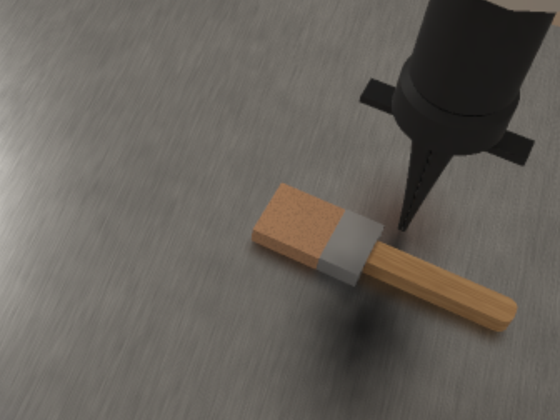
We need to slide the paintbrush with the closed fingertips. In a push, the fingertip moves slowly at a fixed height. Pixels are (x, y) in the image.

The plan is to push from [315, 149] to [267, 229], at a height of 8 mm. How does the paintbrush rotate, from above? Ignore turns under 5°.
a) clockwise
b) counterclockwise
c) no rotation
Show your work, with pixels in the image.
In the image, it goes mostly down.
The center of mass is at [364, 253].
The push's line passes left of the center of mass.
Pushing down, left of the center of mass, turns it counterclockwise.
Answer: b
